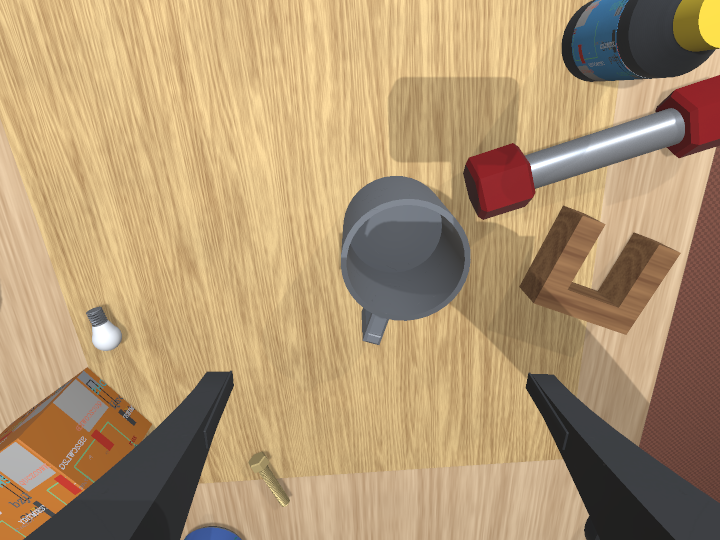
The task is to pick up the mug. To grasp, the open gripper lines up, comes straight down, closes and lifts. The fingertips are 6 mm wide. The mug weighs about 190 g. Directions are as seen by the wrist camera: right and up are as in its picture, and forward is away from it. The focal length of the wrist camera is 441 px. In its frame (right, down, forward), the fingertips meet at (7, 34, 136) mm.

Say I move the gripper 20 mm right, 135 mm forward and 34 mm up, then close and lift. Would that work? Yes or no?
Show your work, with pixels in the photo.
Open fingertips: (329, 268) and (476, 270)
Their height above the table: 71 mm
Way in: clear.
The fingers overlap it by 6 mm from their tips.
Width at the pads: 76 mm
Once gripped, the pads press on it head-on.
Weight: about 190 g
Center of mass: (395, 248), 3 mm horizontally from the middle of where it's gripped
The pads can hold that.
Answer: Yes

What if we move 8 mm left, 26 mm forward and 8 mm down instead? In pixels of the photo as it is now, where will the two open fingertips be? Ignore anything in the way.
(232, 382) and (479, 384)

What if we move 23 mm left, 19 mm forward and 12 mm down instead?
(184, 399) and (442, 400)

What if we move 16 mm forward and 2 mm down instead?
(248, 372) and (510, 374)
